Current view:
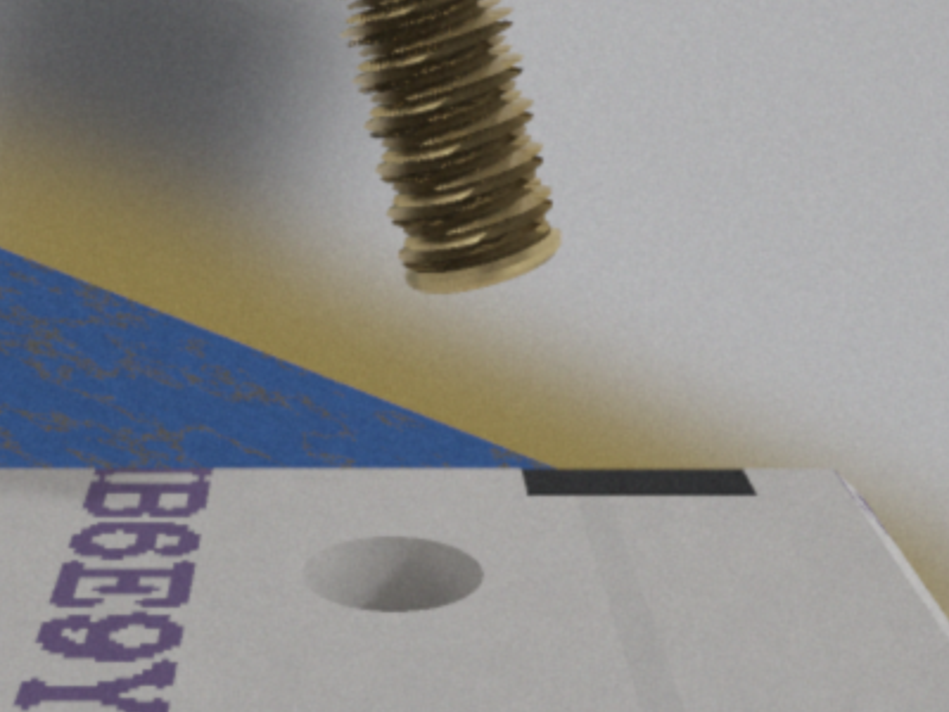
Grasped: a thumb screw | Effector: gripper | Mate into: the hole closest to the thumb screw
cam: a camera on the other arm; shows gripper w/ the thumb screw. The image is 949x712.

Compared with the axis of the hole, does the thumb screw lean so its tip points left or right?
Right
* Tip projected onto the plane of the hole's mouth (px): (474, 534)

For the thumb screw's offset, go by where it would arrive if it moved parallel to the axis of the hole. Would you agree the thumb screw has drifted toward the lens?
No

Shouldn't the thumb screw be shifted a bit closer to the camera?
Yes
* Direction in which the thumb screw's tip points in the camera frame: [0.27, 0.85, 0.45]
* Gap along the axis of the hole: 7 mm
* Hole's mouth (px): (392, 572)
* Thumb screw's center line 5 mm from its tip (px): (434, 55)

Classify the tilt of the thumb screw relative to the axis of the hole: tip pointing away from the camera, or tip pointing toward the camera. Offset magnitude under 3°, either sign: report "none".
none
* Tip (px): (485, 268)
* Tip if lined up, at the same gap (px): (396, 295)
